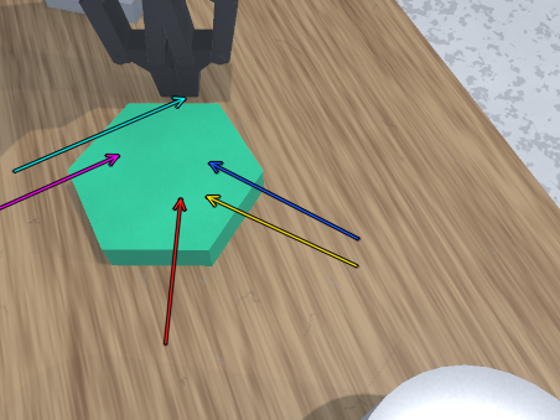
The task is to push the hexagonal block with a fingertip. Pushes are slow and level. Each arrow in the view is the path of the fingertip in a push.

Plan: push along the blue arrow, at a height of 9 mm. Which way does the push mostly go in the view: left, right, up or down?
left

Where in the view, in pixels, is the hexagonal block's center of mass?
(168, 180)

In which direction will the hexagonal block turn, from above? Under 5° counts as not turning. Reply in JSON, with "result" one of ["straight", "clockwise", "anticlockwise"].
{"result": "anticlockwise"}
